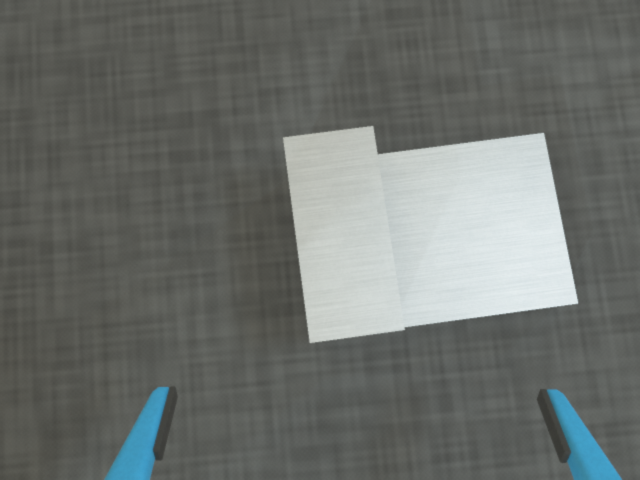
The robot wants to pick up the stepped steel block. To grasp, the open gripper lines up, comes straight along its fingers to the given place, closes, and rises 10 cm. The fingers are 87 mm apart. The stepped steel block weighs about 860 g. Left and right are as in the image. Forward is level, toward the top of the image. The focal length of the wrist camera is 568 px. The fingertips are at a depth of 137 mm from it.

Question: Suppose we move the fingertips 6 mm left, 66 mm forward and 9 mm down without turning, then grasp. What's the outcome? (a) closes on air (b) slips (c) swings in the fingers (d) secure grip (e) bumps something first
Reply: b

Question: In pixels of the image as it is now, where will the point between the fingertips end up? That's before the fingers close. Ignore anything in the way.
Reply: [331, 141]
